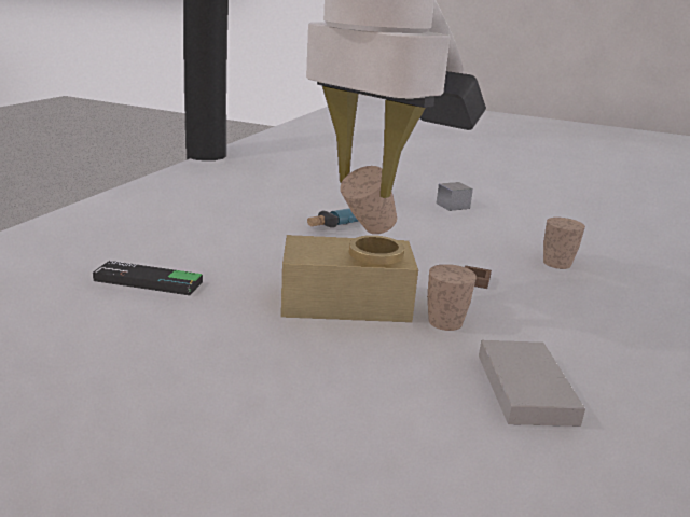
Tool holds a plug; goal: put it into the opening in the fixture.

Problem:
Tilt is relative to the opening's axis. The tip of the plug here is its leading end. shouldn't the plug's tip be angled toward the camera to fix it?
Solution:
yes
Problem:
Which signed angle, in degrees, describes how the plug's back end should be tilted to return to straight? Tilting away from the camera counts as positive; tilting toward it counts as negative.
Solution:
+24°
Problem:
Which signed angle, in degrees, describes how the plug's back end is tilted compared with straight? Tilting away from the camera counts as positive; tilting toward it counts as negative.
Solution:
-24°
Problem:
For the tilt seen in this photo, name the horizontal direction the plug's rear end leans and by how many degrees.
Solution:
Left, 22°
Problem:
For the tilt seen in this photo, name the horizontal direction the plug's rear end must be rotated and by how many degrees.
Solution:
Right, 22°
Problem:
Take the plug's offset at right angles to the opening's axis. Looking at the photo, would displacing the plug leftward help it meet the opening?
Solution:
Yes
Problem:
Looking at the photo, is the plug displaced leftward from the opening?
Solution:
No
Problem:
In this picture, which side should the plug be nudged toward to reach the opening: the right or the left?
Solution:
It should be nudged toward the left.
